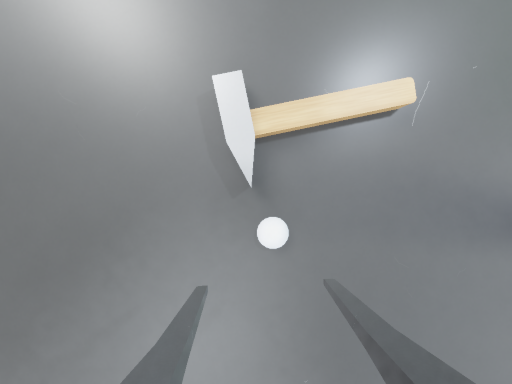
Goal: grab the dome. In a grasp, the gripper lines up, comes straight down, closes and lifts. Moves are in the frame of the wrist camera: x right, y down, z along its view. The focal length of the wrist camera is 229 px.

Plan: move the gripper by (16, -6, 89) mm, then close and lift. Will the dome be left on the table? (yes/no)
yes

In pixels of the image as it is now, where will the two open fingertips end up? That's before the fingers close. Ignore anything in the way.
(243, 244) and (313, 241)

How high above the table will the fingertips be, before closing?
15 mm

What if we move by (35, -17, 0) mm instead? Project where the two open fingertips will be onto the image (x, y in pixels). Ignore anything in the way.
(266, 260) and (380, 254)

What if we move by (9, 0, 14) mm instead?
(226, 279) and (330, 273)
